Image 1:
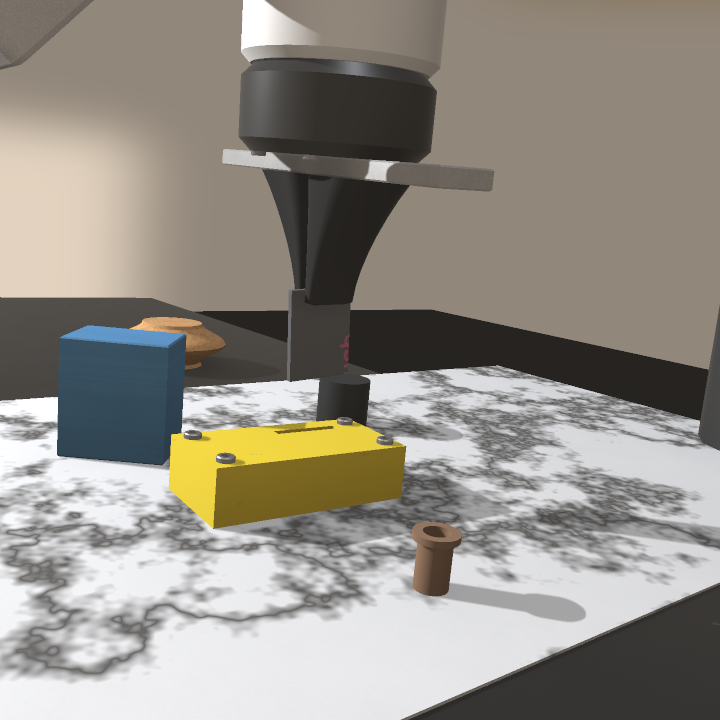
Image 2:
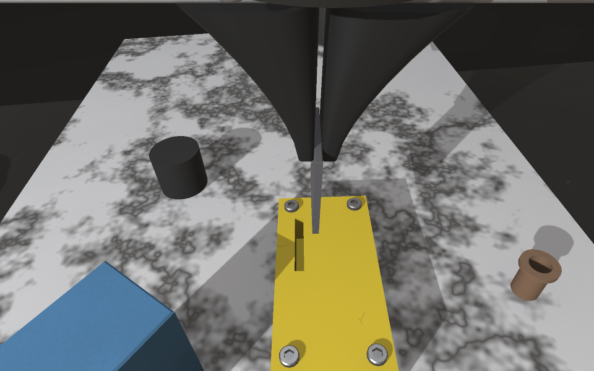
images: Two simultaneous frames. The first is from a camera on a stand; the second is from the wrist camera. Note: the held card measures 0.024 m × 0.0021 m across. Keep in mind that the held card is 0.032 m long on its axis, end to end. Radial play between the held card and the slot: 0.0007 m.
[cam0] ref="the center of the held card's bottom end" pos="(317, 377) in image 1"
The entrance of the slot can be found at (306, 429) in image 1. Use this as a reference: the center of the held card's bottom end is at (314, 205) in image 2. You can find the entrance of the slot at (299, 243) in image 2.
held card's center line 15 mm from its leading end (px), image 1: (319, 336)
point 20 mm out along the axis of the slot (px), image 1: (310, 376)
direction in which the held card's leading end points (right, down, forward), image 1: [-0.04, 0.96, 0.26]
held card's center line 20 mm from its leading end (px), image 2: (316, 163)
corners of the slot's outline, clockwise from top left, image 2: (294, 218), (303, 218), (304, 270), (294, 271)
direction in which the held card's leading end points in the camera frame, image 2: [0.01, 0.68, 0.73]
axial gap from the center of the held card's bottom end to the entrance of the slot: 21.1 mm
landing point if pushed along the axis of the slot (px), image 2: (315, 244)
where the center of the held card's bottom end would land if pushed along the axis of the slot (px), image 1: (313, 434)

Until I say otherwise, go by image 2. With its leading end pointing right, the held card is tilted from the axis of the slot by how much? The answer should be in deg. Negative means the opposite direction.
-2

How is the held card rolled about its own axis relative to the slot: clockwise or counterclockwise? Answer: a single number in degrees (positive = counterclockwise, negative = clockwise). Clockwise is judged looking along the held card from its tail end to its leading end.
0

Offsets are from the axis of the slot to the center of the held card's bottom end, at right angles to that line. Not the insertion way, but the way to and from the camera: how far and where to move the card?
0.9 mm farther from the camera

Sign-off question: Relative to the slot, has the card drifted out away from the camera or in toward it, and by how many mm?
In toward the camera, 0.9 mm

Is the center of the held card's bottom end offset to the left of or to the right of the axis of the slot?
right

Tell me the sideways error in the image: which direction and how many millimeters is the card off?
Right, 6.0 mm

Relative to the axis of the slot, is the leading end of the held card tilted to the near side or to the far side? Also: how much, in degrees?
far side, 5 degrees

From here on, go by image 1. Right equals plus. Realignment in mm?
-2.6 mm

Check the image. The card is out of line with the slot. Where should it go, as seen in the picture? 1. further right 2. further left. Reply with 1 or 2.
2
